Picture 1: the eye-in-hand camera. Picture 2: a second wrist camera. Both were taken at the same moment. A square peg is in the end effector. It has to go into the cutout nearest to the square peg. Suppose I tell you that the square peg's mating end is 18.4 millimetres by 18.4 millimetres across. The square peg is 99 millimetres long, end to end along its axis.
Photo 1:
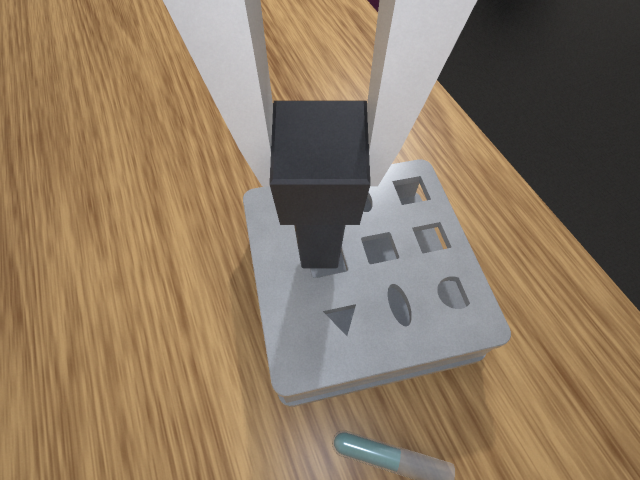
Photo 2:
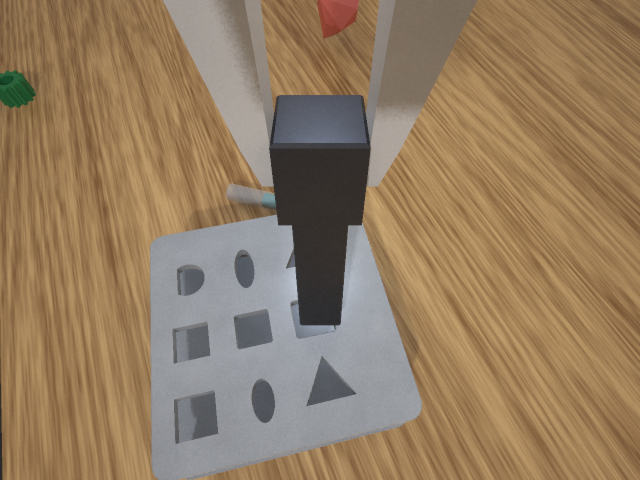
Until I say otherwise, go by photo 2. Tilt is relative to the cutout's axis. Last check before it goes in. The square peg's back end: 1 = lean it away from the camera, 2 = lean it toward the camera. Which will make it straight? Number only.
2

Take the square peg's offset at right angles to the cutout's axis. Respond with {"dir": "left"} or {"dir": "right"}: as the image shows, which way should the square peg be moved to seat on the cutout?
{"dir": "left"}

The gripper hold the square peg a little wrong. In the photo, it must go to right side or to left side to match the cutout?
Left side

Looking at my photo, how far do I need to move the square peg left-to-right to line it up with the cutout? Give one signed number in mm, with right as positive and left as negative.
-3.6 mm

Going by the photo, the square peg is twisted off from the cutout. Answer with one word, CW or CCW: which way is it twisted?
CW

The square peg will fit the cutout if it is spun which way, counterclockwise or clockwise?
counterclockwise

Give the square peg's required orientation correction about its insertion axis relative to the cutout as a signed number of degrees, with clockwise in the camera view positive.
-13°
